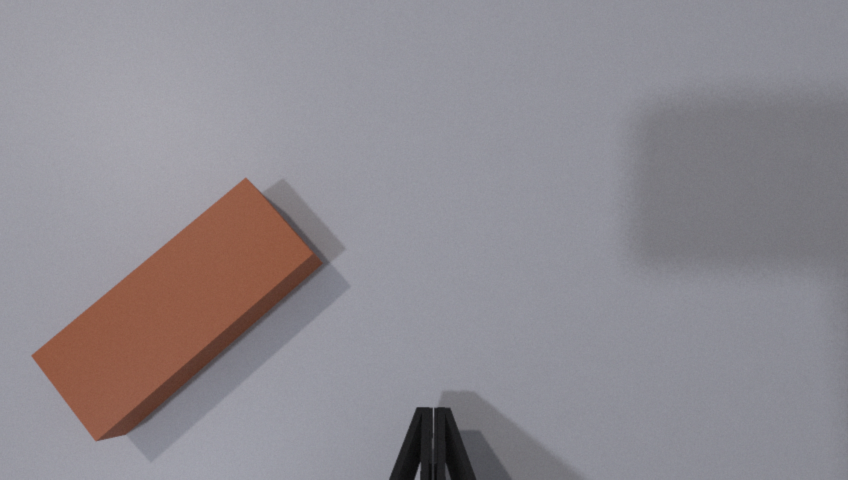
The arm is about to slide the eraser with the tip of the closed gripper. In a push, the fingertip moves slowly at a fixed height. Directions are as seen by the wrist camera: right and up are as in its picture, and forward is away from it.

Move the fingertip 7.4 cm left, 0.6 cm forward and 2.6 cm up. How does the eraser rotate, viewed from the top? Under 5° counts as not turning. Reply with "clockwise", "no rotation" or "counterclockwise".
clockwise

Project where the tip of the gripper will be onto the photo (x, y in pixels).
(95, 303)

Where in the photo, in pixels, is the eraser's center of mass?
(185, 306)

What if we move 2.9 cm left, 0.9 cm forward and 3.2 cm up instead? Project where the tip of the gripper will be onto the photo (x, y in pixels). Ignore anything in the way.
(305, 273)

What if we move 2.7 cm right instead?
(564, 429)
